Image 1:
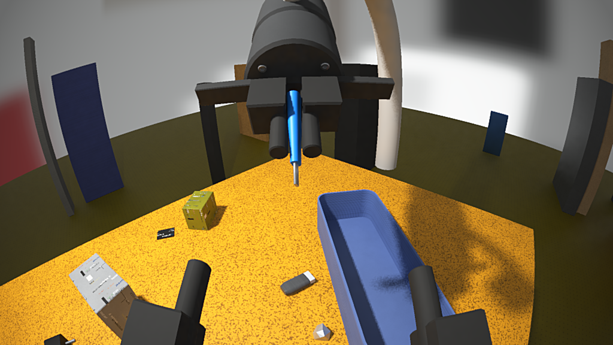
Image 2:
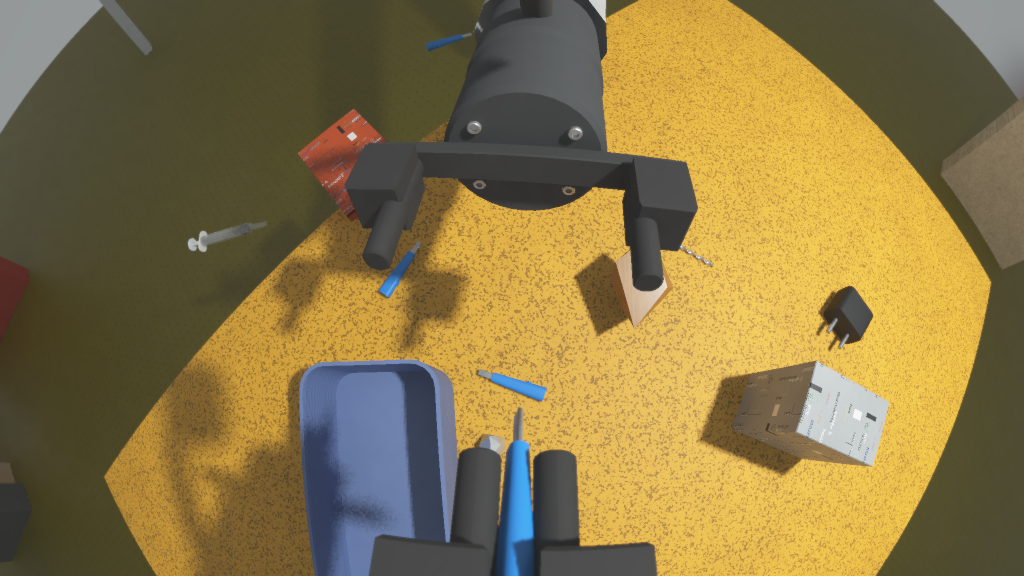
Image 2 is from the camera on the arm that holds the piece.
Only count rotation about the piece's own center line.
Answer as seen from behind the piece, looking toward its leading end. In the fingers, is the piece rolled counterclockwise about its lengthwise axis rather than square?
No
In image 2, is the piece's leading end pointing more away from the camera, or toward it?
Away
